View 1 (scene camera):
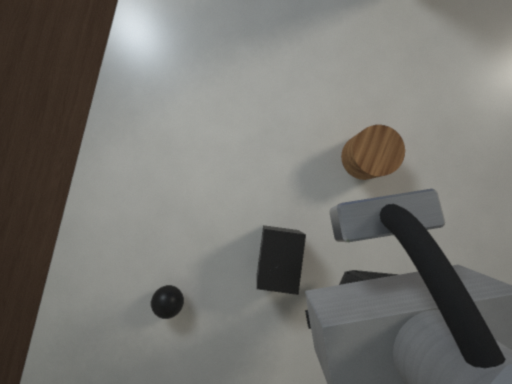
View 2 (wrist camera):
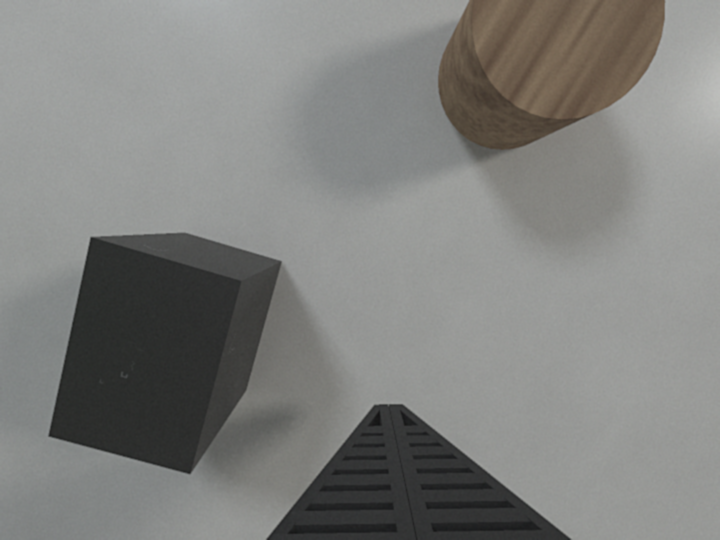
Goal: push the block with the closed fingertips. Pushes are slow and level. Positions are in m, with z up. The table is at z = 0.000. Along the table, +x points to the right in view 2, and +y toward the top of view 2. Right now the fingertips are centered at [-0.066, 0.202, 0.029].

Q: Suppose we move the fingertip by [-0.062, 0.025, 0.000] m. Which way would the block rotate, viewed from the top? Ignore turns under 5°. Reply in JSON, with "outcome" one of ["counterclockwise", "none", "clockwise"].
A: {"outcome": "none"}

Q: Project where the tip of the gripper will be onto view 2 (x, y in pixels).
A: [203, 342]

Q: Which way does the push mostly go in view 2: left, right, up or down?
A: left

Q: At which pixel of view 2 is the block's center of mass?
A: [187, 332]

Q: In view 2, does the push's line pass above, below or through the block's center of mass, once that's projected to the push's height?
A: Through it
